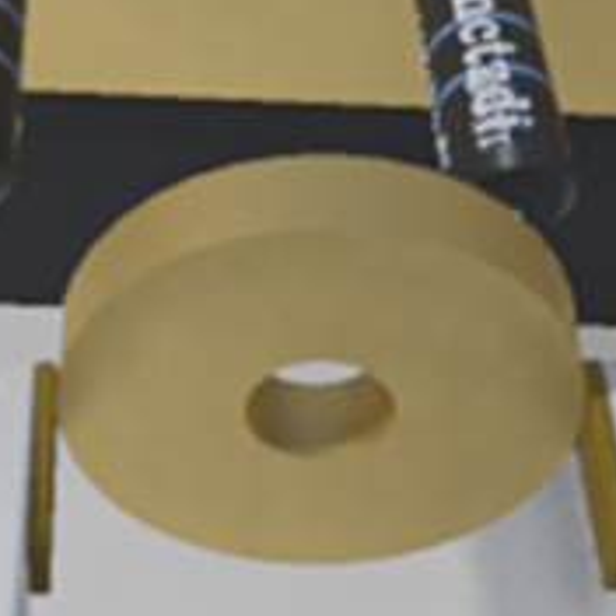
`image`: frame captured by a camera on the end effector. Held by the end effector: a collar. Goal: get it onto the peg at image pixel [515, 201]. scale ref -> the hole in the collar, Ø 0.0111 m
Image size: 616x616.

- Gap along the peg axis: 1.14 cm
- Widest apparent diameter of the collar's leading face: 509 px
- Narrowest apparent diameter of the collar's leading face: 335 px
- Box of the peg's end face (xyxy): [465, 165, 564, 237]
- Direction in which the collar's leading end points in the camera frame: [0.01, -0.66, 0.75]
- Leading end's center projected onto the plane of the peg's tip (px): (307, 231)
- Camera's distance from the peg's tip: 15.9 cm
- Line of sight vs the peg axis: 44.5 degrees
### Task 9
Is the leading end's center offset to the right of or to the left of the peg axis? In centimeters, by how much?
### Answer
Left, 1.68 cm
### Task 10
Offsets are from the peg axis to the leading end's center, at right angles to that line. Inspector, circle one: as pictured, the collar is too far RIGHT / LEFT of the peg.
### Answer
Left
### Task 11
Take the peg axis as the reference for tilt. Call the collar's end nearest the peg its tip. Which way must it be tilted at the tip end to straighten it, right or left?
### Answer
left
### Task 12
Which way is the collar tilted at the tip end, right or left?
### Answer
Right
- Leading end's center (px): (316, 336)
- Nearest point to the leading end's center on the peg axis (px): (537, 306)
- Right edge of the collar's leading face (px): (573, 309)
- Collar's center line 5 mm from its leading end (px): (318, 387)
